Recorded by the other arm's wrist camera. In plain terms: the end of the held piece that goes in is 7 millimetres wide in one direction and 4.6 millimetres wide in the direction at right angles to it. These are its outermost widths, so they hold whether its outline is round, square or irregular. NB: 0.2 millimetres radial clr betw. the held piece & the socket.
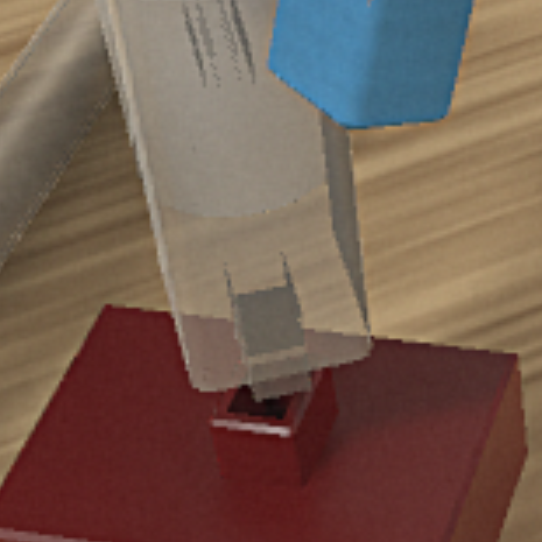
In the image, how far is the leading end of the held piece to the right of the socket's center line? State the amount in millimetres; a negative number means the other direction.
0.8

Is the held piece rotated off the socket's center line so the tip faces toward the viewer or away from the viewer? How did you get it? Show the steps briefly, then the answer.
If it were straight, the held piece would be seen about 48° from end-on
It's seen about 44° from end-on
Its top leans 48 - 44 = 4° toward the viewer, so its tip points away from the viewer
So: Away

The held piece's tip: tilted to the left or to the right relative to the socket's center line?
Left

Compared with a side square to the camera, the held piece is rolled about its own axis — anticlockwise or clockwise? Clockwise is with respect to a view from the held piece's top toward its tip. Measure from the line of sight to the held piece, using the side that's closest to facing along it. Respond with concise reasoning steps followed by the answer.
Across its tip, its midline runs from (246, 372) to (302, 359)
Square to the camera, that would run from (245, 370) to (303, 362)
So it's rolled about 6° anticlockwise
So: Anticlockwise

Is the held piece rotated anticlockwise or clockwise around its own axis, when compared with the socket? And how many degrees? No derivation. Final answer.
30 deg anticlockwise

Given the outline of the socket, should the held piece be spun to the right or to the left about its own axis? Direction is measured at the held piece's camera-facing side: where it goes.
Left

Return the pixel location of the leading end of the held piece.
(274, 366)

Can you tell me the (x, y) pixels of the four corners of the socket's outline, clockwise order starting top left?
(254, 353), (310, 360), (283, 419), (225, 412)

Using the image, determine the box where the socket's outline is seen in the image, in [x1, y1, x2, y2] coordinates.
[225, 353, 310, 419]

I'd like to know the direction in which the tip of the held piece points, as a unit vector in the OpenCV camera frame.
[-0.02, 0.64, 0.77]

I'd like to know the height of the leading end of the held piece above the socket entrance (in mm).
3.9

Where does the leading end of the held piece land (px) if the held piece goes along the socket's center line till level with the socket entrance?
(281, 400)
